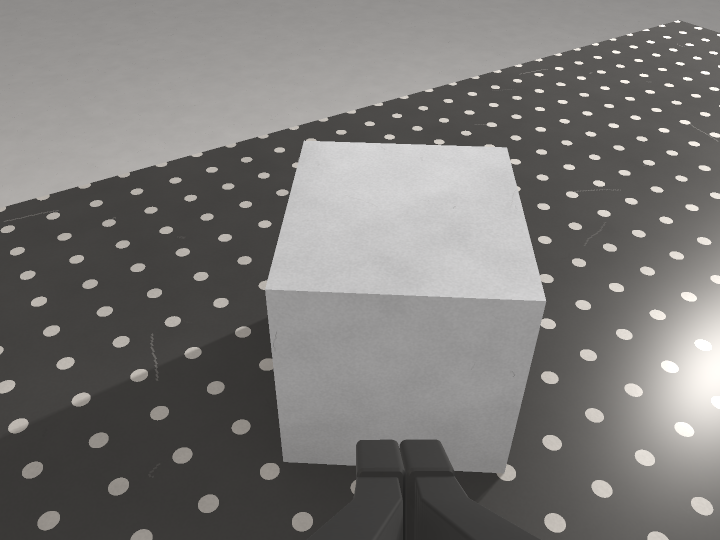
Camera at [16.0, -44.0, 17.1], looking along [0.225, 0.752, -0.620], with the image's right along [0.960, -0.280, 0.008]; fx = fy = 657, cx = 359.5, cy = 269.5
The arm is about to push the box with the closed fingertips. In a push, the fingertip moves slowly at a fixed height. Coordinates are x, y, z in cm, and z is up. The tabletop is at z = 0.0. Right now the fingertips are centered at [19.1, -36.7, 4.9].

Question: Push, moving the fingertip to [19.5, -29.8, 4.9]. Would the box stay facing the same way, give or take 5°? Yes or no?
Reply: No

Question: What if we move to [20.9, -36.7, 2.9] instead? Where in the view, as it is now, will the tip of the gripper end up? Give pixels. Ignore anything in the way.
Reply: [470, 526]

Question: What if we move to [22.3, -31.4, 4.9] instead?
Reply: [444, 306]

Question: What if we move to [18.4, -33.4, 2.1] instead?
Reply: [330, 456]

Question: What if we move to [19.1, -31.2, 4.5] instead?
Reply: [333, 334]
